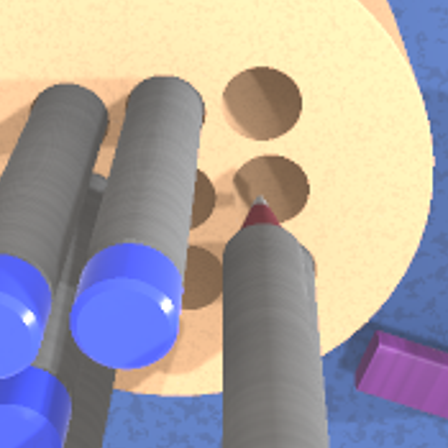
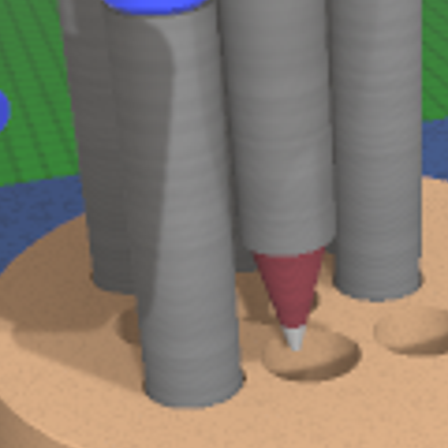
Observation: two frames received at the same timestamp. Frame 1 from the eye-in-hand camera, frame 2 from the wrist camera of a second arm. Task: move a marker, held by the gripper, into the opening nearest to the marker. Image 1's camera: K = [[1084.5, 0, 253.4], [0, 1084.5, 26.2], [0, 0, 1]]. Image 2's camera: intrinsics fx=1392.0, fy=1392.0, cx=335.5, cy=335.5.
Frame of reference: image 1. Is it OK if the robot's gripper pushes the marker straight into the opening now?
Not yet. Shift the marker 2.1 mm to the right and 1.8 mm nearer to the camera. Then guide it straight in.
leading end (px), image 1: [259, 198]
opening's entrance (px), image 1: [270, 190]
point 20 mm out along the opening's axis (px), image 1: [271, 245]
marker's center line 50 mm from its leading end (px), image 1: [269, 369]
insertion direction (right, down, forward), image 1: [0.00, -0.34, 0.94]
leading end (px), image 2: [295, 349]
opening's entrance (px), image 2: [310, 355]
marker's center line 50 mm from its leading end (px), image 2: [273, 35]
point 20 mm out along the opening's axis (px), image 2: [306, 236]
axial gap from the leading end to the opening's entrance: 0.2 mm
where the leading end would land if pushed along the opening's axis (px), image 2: [295, 350]
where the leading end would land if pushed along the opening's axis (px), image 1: [259, 198]
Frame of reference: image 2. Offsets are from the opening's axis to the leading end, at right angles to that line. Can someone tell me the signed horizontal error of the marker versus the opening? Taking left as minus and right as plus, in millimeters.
-2.3 mm
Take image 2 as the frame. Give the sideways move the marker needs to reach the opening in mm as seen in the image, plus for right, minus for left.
+2.3 mm
